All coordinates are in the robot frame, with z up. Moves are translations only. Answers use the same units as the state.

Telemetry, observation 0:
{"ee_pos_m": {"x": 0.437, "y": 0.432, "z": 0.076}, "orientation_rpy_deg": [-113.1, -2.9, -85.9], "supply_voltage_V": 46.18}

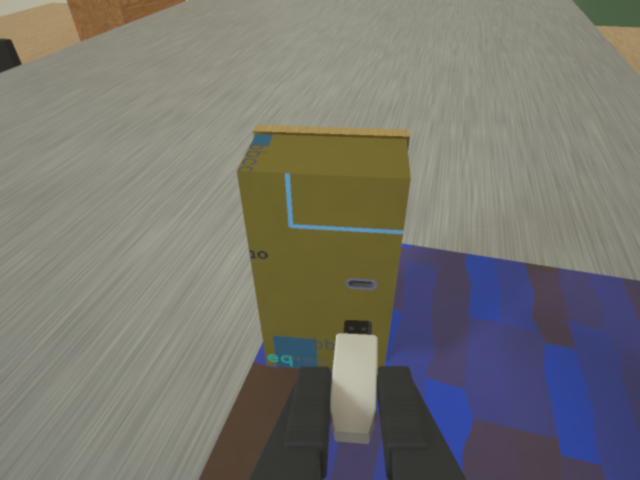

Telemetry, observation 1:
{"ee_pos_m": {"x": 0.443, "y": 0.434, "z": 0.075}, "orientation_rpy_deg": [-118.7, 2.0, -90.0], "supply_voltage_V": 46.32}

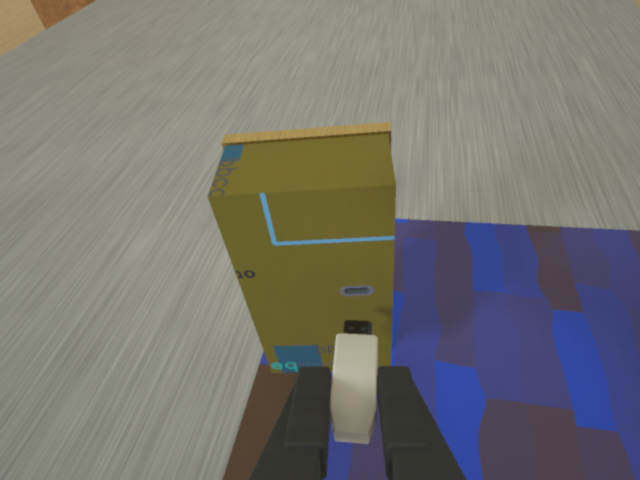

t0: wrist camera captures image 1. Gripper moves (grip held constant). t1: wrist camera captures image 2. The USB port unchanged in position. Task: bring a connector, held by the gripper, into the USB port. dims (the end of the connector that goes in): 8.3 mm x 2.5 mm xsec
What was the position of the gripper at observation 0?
{"x": 0.437, "y": 0.432, "z": 0.076}
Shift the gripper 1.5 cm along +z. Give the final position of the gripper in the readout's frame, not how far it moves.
{"x": 0.443, "y": 0.434, "z": 0.090}
